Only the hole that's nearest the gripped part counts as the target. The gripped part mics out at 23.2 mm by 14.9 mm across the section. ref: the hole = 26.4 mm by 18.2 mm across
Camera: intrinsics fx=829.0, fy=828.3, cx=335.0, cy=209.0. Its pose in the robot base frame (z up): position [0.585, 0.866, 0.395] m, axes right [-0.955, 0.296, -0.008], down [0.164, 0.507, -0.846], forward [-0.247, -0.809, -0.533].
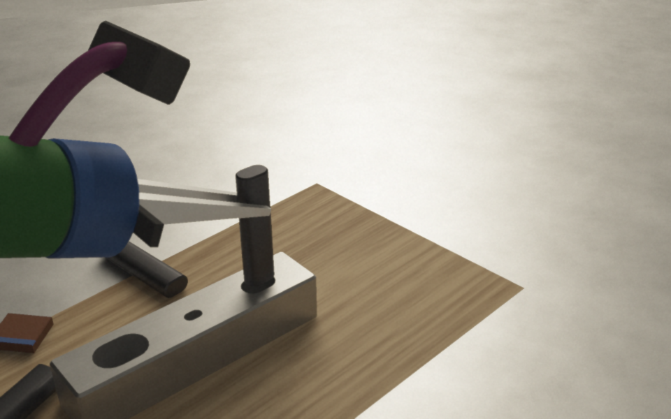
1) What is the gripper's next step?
It's lined up and straight, so slide it straight in.

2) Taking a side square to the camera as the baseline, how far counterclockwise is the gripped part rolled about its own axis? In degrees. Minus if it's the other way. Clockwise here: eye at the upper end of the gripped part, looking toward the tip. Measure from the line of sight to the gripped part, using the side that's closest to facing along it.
33.4

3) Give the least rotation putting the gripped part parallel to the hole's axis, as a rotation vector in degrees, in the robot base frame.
[0, 0, 0]

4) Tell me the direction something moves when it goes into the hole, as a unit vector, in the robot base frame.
[0.00, 0.00, -1.00]

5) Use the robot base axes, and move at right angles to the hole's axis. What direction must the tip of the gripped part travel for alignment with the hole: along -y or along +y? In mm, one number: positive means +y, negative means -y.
0.5

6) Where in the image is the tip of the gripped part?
(259, 278)

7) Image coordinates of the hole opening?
(258, 283)

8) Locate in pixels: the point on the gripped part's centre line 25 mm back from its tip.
(257, 249)

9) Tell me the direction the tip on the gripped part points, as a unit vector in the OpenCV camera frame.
[0.01, 0.85, 0.53]

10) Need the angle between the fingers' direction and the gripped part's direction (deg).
66.3

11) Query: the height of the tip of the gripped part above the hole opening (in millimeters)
3.4

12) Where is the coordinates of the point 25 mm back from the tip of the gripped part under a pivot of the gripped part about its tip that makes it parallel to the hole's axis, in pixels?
(257, 249)

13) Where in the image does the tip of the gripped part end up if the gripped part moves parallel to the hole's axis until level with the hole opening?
(259, 282)

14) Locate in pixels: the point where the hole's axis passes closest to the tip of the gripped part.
(257, 279)

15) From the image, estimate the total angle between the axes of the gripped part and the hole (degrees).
0.1
